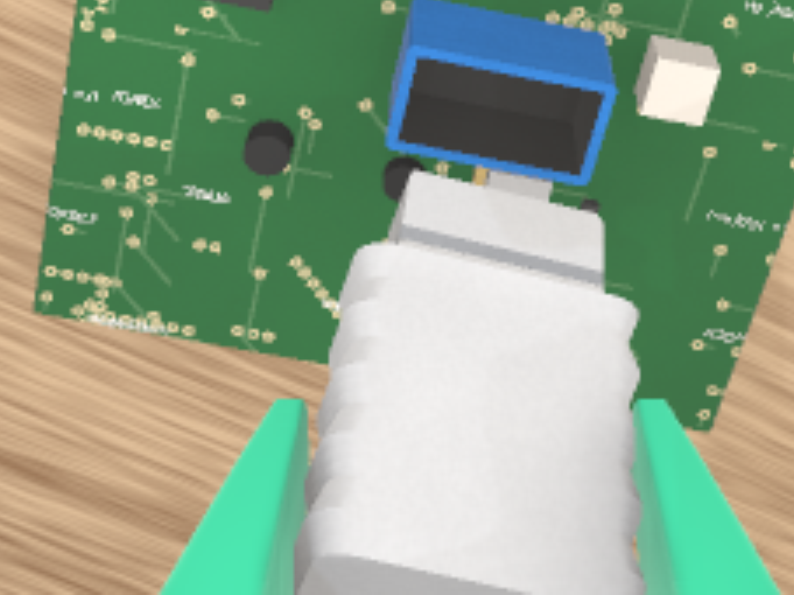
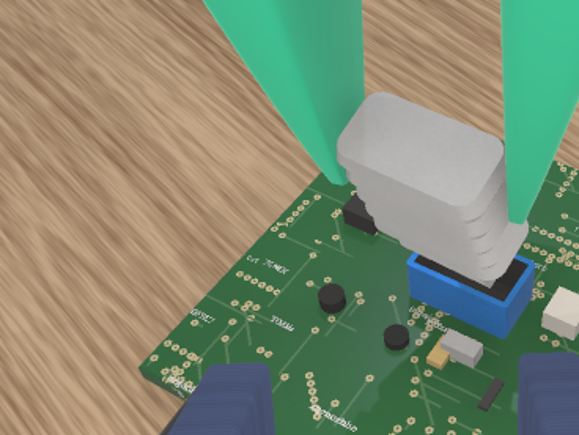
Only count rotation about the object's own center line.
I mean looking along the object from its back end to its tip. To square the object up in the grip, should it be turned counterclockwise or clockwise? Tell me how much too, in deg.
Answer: Counterclockwise, 15 deg
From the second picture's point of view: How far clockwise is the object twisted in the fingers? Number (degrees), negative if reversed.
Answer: 15
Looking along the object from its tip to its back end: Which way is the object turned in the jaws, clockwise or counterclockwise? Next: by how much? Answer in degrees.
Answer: Counterclockwise, 15 deg
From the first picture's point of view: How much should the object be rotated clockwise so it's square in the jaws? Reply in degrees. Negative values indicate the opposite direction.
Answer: -15
